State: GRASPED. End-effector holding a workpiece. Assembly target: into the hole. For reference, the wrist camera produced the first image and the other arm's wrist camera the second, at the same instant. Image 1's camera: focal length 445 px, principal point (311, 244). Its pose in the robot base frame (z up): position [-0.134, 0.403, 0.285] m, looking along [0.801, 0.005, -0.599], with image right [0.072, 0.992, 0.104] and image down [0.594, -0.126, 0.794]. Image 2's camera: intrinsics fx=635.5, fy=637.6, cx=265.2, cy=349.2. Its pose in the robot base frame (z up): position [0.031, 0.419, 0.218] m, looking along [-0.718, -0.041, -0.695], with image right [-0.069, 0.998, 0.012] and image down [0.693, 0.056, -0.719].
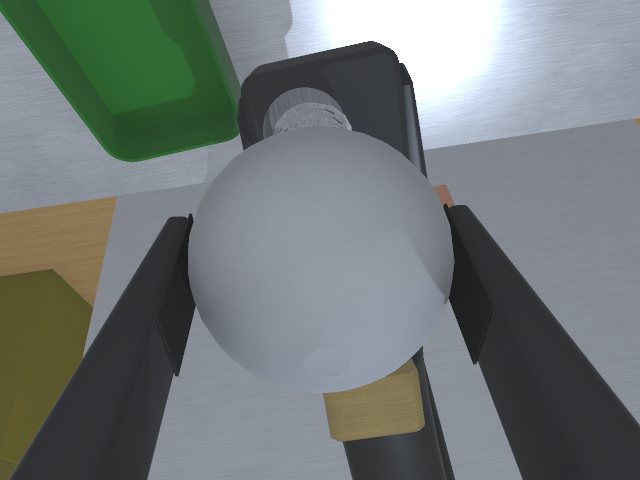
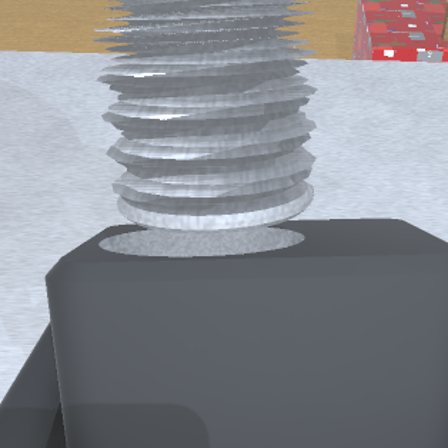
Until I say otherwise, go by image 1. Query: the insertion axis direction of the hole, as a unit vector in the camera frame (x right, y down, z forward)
[0.00, -0.47, 0.88]

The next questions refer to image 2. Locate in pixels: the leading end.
(216, 204)

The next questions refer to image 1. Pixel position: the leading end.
(312, 139)

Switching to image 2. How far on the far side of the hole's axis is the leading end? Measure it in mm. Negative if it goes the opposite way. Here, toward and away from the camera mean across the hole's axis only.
-2.0

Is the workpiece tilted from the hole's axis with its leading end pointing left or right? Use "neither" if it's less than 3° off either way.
neither

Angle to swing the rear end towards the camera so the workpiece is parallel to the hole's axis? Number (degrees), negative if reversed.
-10

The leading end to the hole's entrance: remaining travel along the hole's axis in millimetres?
4.7 mm

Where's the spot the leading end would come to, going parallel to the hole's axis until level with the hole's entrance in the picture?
(217, 240)

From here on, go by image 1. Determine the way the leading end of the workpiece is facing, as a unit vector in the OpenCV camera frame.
[-0.03, -0.62, 0.79]

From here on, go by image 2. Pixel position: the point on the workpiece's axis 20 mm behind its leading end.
(205, 31)

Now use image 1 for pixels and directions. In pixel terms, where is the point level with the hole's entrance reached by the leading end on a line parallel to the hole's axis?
(312, 136)

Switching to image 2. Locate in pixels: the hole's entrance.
(203, 238)

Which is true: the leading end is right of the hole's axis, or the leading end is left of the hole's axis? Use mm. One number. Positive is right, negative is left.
1.9

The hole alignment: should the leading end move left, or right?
left

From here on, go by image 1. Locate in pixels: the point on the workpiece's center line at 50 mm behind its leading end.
(318, 234)

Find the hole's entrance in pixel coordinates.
(305, 131)

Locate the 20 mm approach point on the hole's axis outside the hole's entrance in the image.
(304, 148)
